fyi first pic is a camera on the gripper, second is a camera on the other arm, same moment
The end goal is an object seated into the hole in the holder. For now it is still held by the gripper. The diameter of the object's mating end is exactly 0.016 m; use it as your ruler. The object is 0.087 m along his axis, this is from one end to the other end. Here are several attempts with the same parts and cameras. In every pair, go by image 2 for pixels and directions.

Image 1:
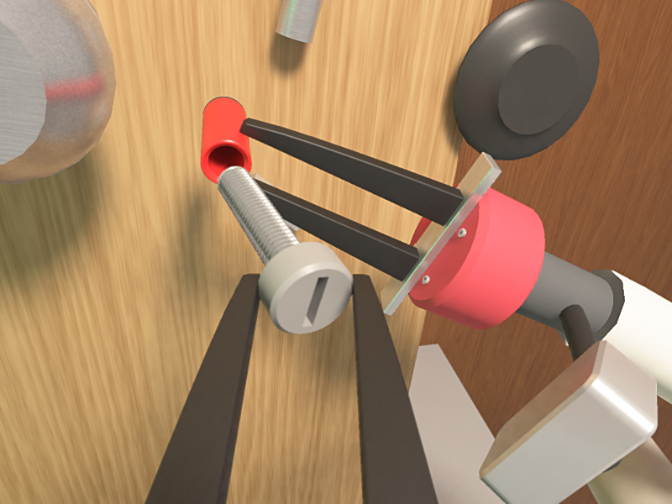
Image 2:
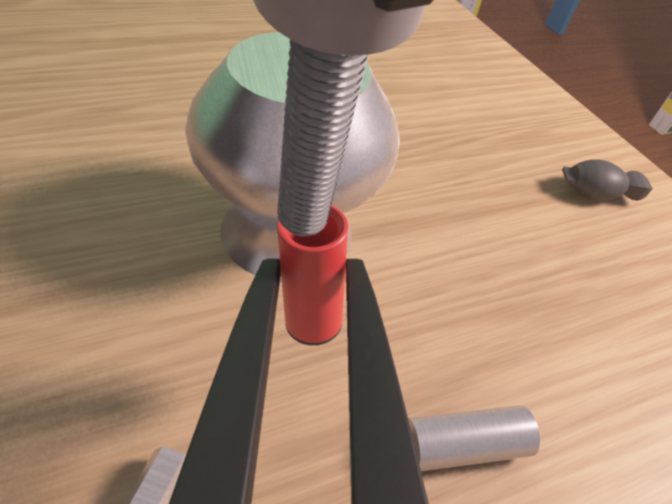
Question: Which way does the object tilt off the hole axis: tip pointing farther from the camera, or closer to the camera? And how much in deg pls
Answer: Farther, 14.9°

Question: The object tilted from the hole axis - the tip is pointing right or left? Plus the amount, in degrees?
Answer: Left, 6.0°

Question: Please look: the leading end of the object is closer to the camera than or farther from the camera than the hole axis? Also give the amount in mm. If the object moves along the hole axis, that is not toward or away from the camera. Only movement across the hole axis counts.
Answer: Closer, 4.3 mm
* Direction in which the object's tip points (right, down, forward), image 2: [-0.14, 0.46, 0.88]

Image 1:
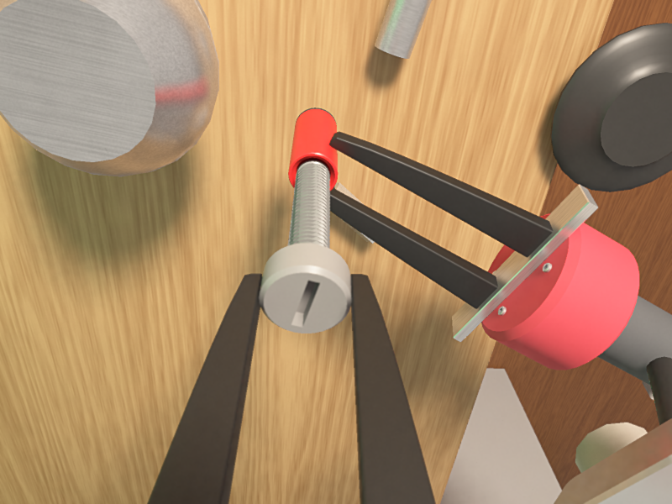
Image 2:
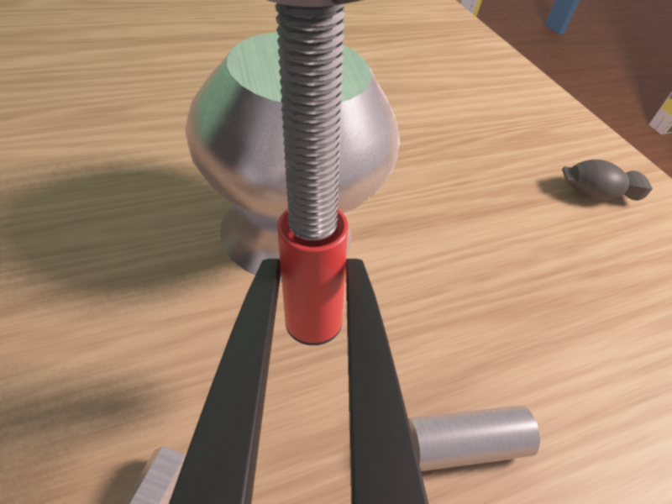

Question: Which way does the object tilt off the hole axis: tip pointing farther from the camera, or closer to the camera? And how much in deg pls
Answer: 0.0°

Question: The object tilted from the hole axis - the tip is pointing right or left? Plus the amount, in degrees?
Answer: 0.0°

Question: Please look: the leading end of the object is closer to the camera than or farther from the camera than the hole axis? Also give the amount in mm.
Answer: 0.0 mm
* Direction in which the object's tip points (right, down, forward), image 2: [-0.03, 0.67, 0.74]

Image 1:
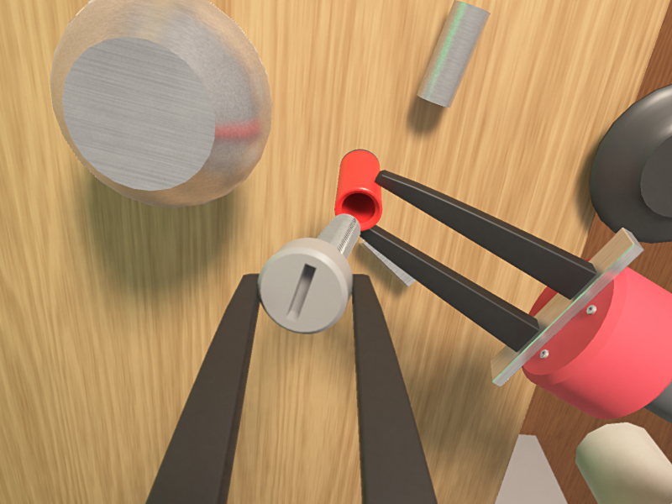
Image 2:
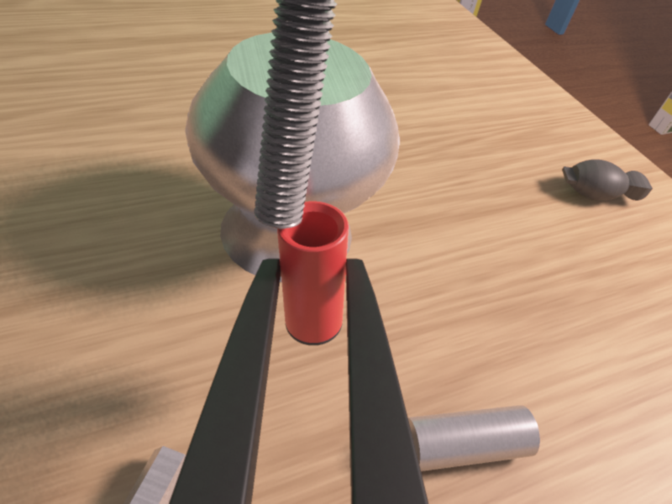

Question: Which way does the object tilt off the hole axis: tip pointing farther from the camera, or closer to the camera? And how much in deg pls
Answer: Closer, 12.4°

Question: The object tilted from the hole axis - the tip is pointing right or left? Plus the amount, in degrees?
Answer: Left, 9.7°

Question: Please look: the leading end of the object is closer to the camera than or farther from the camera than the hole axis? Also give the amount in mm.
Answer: Farther, 2.2 mm
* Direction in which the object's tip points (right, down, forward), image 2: [-0.18, 0.81, 0.56]

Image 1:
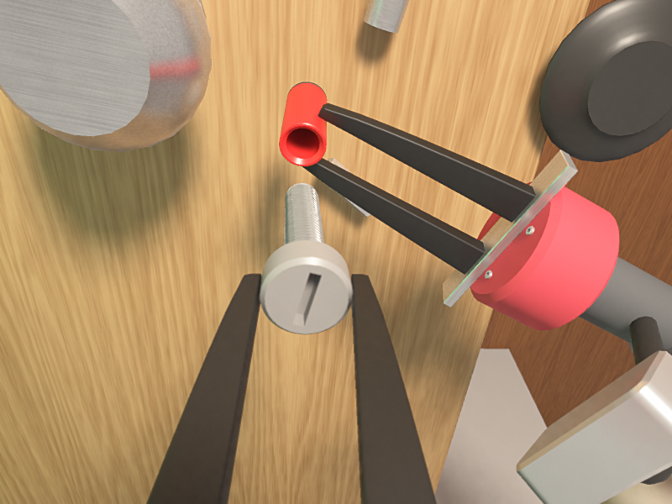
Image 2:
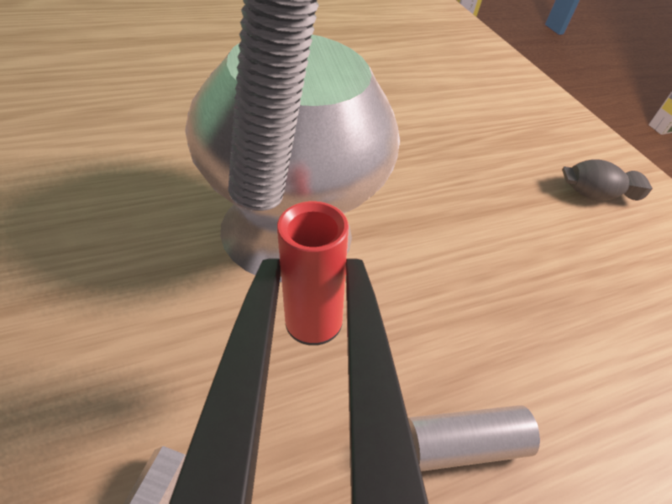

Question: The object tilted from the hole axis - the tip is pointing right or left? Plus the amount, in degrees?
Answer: Left, 10.7°

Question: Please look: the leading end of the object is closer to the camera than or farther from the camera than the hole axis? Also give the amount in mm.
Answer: Closer, 5.7 mm
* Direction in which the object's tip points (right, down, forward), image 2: [-0.21, 0.67, 0.71]
